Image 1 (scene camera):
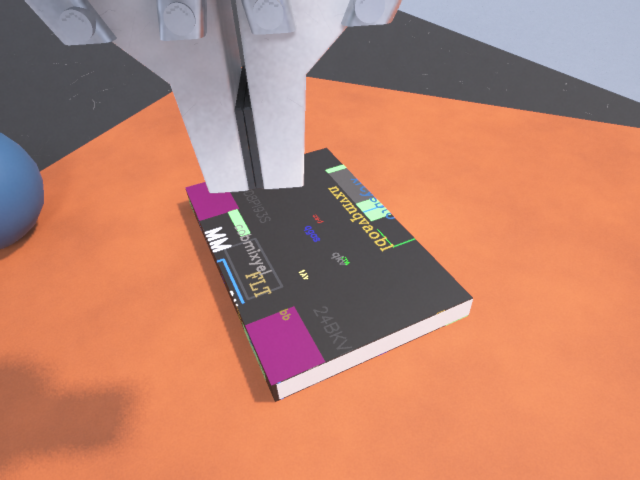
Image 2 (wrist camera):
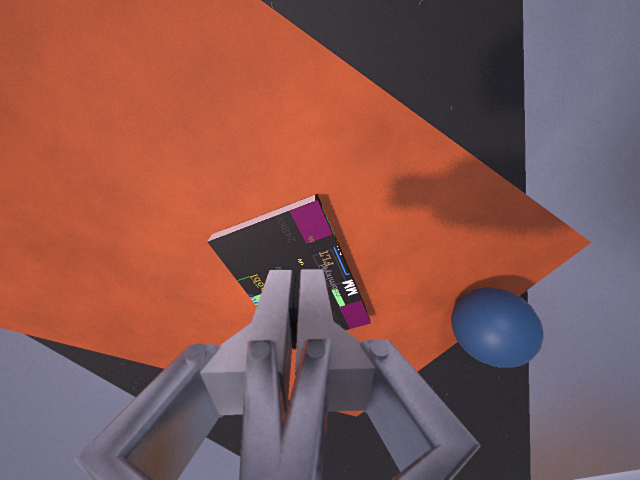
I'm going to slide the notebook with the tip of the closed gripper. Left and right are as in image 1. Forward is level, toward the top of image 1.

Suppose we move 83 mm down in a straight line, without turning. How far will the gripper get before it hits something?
All the way
